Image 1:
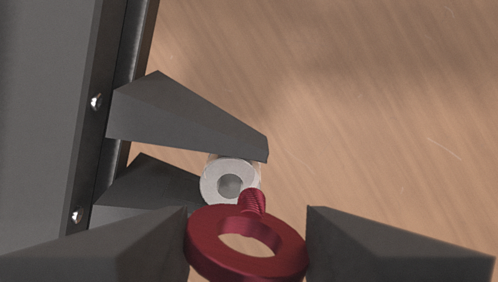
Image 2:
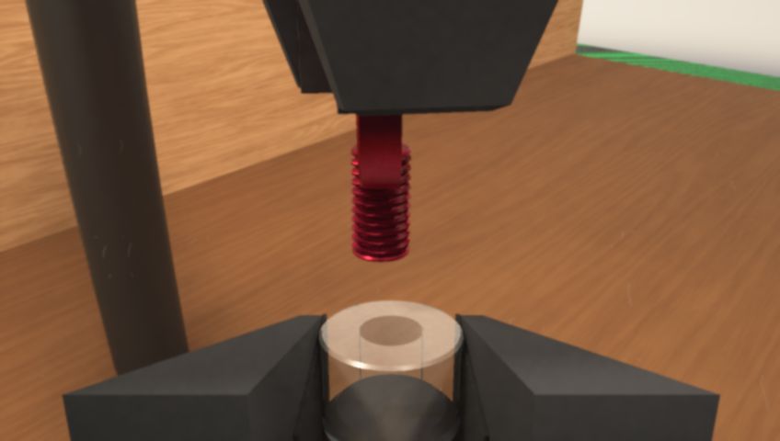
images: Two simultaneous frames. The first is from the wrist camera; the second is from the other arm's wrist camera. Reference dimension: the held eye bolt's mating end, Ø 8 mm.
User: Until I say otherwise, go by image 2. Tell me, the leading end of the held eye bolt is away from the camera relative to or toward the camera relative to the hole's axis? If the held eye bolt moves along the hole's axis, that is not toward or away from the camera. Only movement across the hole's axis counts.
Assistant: Away
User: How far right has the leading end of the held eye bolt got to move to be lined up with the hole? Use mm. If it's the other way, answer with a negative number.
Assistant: +1.4
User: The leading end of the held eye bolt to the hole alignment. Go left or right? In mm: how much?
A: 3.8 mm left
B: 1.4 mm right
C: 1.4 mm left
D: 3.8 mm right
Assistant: B
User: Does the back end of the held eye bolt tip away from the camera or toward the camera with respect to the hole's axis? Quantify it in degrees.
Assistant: 2° toward
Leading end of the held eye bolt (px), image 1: [251, 199]
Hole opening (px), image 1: [230, 186]
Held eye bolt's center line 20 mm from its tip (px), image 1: [247, 235]
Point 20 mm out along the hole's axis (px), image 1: [224, 217]
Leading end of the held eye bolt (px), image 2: [380, 251]
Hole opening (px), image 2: [391, 329]
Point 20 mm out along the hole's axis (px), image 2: [391, 179]
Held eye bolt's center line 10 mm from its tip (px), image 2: [380, 180]
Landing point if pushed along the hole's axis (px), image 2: [381, 307]
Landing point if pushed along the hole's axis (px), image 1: [252, 187]
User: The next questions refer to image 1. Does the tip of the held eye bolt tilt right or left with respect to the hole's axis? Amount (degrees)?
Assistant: 2° right
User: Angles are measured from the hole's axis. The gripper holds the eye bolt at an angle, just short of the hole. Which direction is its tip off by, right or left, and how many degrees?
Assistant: Right, 2 degrees
